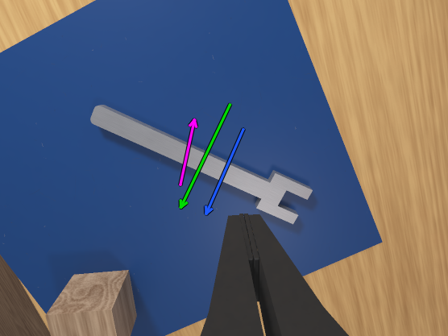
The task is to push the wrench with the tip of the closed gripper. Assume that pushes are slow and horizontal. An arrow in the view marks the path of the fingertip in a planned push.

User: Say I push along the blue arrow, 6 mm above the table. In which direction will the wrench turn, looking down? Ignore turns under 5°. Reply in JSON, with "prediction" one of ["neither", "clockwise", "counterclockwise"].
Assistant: {"prediction": "clockwise"}

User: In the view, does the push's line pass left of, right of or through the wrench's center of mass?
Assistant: Right of it

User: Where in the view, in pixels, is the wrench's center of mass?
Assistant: [212, 165]

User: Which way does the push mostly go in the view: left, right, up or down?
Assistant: down

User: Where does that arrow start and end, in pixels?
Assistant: From [243, 129] to [206, 213]
